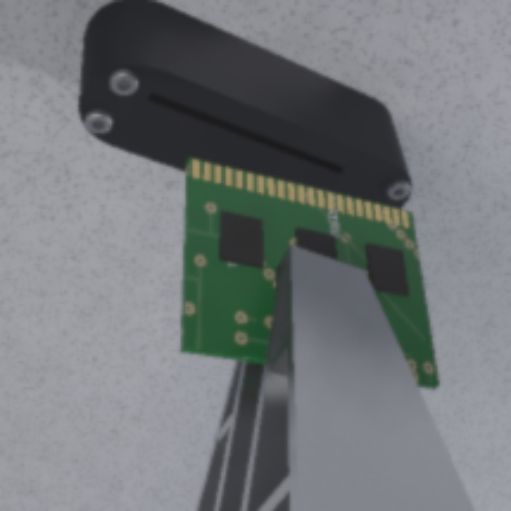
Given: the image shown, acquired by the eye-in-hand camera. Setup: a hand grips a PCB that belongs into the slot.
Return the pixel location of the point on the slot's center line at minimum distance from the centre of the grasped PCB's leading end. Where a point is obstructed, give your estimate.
[262, 211]

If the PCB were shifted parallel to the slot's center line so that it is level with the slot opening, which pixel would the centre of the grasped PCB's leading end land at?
[291, 114]

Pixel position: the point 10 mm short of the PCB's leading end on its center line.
[308, 235]

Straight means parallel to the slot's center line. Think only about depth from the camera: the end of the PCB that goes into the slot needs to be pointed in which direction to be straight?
Away from the camera

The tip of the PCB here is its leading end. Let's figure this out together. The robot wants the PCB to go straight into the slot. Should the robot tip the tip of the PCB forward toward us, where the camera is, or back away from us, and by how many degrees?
Back away from us, 8 degrees.

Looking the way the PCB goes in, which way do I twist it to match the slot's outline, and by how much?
Clockwise, 8°

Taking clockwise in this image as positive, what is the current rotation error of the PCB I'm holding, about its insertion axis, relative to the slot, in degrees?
-8°

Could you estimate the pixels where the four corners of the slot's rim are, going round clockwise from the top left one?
[152, 93], [345, 169], [339, 175], [147, 101]

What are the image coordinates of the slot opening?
[252, 137]

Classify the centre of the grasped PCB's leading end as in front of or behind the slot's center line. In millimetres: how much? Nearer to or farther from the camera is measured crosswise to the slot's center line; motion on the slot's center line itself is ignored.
4.6 mm in front

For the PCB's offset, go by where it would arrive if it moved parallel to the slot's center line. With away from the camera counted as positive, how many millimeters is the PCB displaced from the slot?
-4.6 mm

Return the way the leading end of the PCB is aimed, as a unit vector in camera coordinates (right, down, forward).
[-0.05, -0.81, 0.59]

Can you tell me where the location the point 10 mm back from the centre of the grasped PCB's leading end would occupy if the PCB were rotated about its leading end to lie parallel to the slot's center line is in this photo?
[313, 230]
